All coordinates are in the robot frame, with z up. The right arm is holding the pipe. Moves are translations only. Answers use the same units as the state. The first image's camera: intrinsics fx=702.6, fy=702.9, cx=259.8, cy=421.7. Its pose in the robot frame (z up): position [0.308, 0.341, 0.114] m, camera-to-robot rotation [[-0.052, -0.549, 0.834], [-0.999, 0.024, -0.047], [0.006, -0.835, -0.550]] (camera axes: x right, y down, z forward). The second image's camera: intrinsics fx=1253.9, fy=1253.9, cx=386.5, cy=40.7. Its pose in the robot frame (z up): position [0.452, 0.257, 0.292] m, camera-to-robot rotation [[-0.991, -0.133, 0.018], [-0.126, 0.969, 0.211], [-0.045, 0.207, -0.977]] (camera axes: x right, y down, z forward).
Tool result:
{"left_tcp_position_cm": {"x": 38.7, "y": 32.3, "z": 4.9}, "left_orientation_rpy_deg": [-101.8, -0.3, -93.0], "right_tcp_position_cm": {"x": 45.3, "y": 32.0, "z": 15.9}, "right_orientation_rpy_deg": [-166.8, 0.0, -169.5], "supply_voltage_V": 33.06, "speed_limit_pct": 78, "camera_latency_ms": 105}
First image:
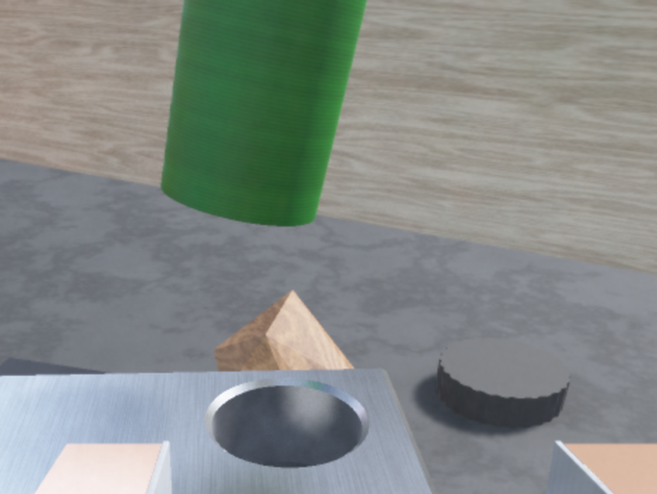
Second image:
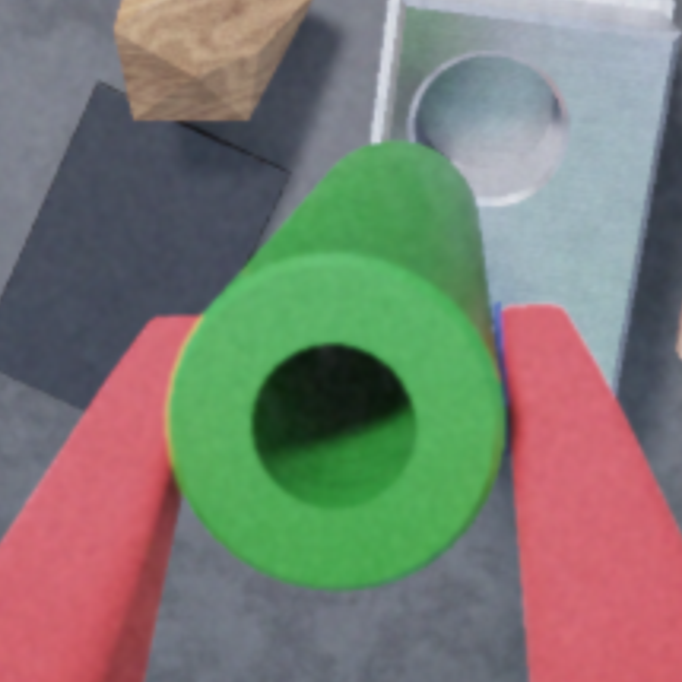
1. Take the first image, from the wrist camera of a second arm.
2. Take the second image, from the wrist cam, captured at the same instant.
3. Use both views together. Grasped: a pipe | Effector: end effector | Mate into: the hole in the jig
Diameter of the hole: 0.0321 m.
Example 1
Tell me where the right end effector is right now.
{"x": 45.3, "y": 32.0, "z": 15.9}

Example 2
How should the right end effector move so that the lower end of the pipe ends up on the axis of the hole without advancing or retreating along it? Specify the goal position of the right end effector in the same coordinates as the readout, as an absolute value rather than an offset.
{"x": 43.6, "y": 31.1, "z": 15.9}
